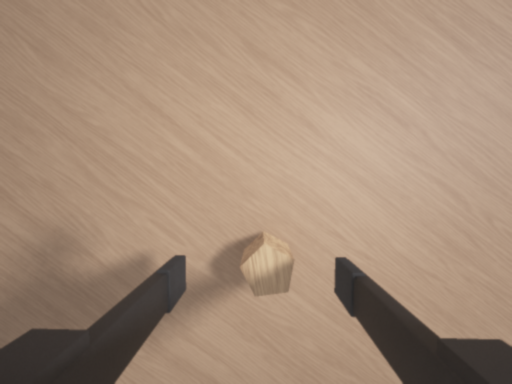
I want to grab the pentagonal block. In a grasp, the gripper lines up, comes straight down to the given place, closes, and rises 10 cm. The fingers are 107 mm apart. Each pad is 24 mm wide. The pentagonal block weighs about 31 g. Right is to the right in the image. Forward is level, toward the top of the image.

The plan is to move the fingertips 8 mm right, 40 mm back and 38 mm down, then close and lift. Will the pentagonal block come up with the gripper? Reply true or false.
false

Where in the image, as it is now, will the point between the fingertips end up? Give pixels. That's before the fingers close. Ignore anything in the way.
(268, 294)

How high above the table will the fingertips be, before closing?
18 mm

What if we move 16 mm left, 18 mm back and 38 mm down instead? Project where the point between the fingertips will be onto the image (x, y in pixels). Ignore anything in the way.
(242, 270)

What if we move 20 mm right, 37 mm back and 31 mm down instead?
(282, 295)

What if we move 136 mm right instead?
(453, 276)
